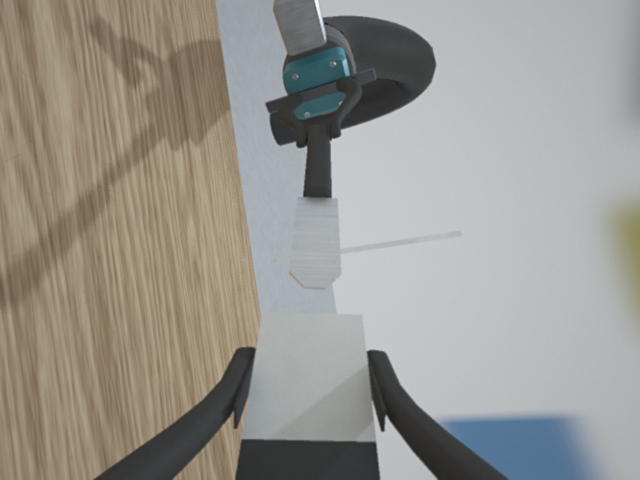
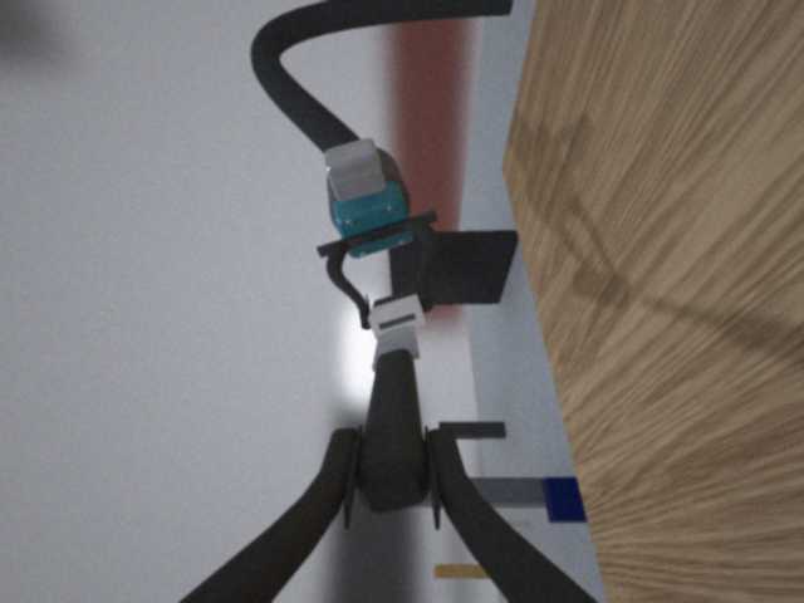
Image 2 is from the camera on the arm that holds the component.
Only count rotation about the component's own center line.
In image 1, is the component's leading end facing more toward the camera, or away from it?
toward

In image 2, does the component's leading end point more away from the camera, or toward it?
away

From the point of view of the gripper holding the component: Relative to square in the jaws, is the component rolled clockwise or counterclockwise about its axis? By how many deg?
counterclockwise, 18°

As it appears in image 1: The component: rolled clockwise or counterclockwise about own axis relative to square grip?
clockwise

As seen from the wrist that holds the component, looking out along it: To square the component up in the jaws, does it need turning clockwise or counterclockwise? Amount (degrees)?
clockwise, 18°
